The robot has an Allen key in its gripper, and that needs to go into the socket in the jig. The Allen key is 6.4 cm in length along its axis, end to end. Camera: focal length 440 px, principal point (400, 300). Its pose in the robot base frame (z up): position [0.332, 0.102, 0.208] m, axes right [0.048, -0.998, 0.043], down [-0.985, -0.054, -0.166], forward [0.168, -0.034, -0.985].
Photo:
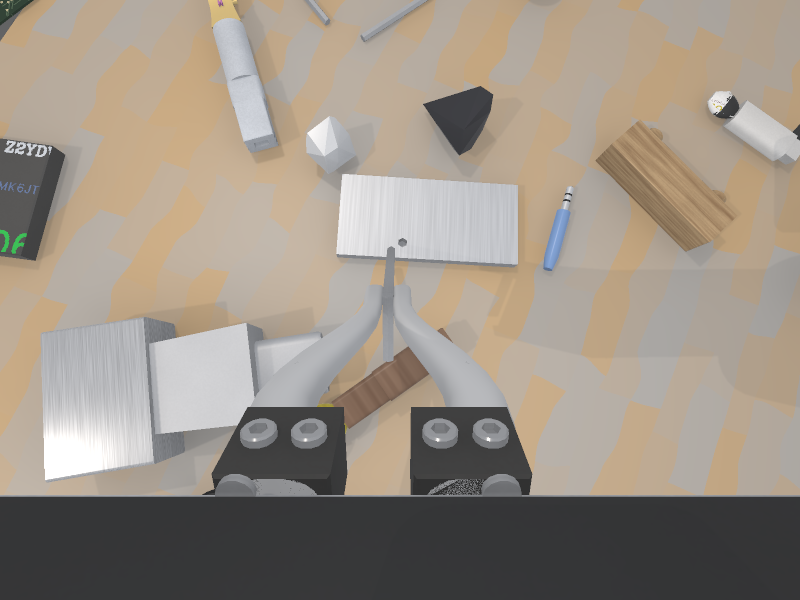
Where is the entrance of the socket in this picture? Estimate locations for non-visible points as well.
(402, 242)
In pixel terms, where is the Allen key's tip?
(391, 250)
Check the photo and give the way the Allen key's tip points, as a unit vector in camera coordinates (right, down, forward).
[0.00, -0.37, 0.93]
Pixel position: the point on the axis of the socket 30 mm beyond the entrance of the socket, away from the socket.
(406, 220)
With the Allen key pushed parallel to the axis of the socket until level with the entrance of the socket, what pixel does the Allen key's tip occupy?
(390, 254)
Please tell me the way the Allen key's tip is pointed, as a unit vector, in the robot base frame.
[0.52, -0.01, -0.85]
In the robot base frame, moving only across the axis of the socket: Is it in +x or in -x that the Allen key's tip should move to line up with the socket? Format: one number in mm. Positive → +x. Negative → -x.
+6.1
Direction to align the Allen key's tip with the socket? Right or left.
Right
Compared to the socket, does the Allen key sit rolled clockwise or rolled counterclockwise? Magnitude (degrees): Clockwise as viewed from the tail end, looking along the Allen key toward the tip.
Hard to tell from this view: somewhere between 18° clockwise and 11° counterclockwise. A closer look or another angle would help.
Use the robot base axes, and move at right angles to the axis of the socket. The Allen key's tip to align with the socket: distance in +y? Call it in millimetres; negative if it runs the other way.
-5.2
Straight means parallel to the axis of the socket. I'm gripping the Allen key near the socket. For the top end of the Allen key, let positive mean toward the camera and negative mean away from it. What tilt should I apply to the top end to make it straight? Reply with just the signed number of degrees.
-31
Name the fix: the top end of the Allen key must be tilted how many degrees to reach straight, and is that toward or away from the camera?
31 degrees away from the camera
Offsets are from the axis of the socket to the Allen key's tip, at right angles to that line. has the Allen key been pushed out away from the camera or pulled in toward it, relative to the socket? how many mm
pulled in toward the camera, 6.5 mm
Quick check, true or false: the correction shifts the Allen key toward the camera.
False
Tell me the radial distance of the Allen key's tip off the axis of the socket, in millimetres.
8.0
